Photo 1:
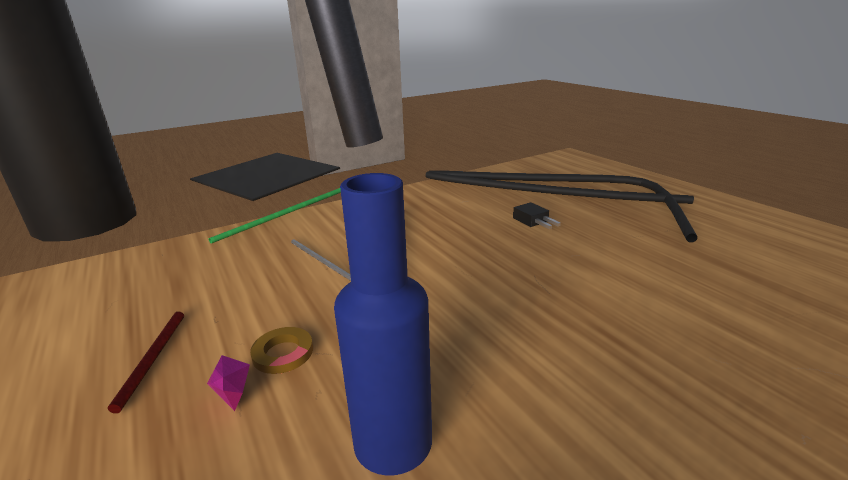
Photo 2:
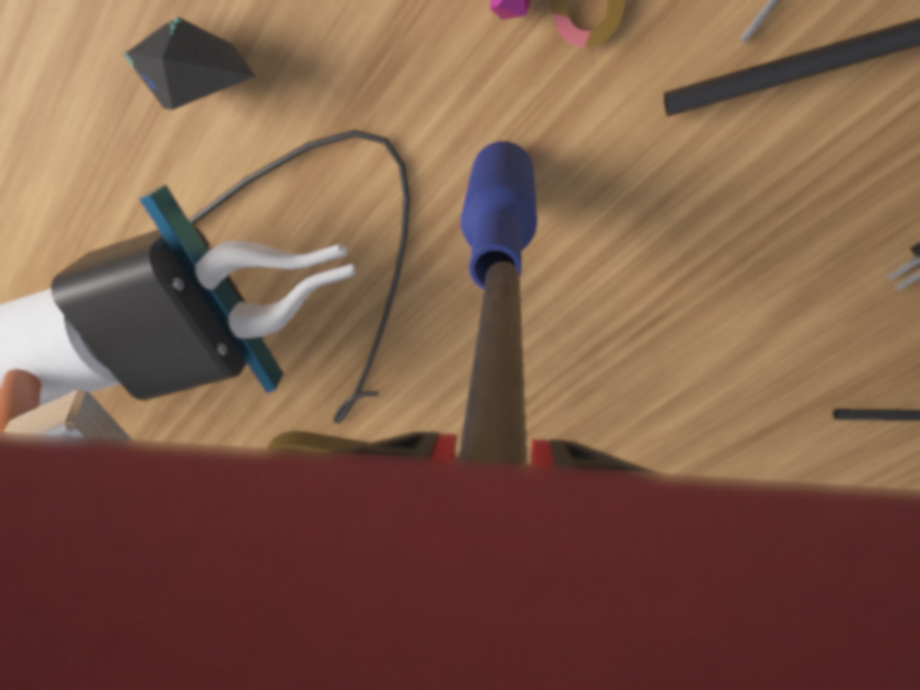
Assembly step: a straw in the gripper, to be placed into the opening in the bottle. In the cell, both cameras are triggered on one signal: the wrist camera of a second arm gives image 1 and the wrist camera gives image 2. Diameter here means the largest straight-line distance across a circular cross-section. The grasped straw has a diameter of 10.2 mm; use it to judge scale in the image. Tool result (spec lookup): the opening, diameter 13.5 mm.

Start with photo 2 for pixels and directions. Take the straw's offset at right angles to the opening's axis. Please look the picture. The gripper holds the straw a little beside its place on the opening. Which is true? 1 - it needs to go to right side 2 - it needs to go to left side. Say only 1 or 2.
2

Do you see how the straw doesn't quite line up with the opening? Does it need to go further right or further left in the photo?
It needs to go further left.

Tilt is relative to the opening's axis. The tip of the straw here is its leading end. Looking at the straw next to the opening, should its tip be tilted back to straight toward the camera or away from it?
Its tip should be tilted back toward the camera.

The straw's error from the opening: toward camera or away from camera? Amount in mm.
Toward camera, 2 mm.

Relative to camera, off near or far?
Near
